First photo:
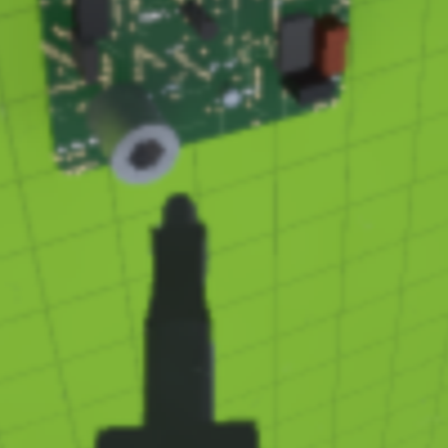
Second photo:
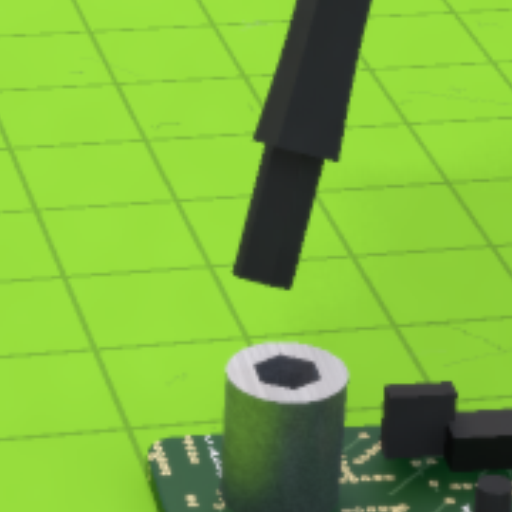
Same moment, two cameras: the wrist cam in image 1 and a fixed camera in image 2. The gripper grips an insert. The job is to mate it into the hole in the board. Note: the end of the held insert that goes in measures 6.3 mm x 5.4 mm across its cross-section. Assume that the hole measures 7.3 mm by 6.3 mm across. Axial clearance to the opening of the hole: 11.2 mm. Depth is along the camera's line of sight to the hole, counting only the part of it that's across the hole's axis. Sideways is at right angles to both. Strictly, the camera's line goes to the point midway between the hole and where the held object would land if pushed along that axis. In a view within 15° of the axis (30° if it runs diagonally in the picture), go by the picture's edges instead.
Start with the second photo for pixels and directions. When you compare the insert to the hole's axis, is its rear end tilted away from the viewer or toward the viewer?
away
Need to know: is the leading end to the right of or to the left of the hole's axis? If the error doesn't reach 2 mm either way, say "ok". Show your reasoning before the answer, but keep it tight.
Leading end at (261, 282), hole at (287, 371)
Gap along the axis ≈ 11.2 mm
Pushed straight in, it lands at (255, 381)
Its miss has a component of 31.5 px to the left
Scale that way ≈ 9.94 px/mm
Offset = 31.5 / 9.94 = 3.2 mm
So: left
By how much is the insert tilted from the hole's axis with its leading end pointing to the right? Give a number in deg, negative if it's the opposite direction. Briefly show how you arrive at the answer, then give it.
Leading end at (261, 282)
20 mm back along its center line: (311, 85)
If it were straight, that would be at (272, 97)
The difference has a component of 38.6 px to the right
At about 10.32 px/mm, that's 38.6 / 10.32 = 3.7 mm
Its rear end leans asin(3.7 / 20) = 11° that way, so its leading end points to the left
So: -11
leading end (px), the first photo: (179, 207)
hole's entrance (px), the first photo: (146, 155)
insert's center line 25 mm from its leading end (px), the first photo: (179, 277)
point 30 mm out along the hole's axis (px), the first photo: (216, 265)
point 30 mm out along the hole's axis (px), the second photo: (305, 101)
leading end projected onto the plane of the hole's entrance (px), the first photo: (154, 169)
